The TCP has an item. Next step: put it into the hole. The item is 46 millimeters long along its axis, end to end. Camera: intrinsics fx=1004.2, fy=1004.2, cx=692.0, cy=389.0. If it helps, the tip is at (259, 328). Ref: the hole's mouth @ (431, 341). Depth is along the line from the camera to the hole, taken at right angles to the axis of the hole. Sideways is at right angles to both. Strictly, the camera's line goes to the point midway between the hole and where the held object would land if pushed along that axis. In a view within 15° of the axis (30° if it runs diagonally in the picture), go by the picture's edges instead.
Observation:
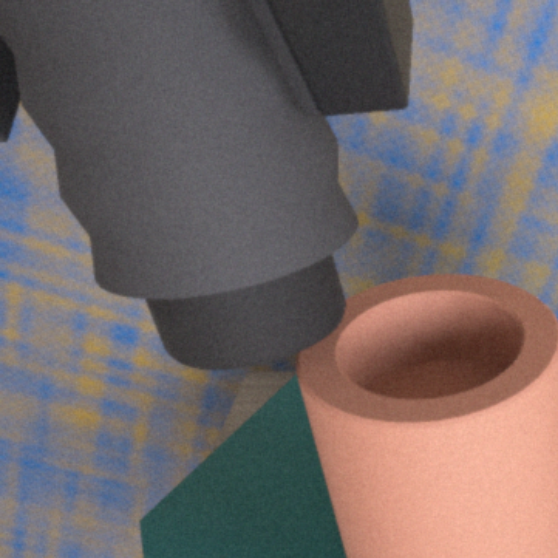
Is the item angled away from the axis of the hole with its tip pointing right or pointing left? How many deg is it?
right, 3 degrees
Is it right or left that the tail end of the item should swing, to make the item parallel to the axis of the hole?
right
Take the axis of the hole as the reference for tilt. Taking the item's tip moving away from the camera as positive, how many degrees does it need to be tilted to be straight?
9°
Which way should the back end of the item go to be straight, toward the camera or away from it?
Toward the camera, by 9°.
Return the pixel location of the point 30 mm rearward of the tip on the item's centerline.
(158, 27)
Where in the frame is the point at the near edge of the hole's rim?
(449, 393)
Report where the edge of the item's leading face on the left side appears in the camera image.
(171, 348)
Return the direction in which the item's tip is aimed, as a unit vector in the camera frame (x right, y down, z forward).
[0.07, 0.85, 0.51]
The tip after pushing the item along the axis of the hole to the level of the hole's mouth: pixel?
(263, 340)
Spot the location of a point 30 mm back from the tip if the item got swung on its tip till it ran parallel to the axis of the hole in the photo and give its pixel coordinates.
(174, 38)
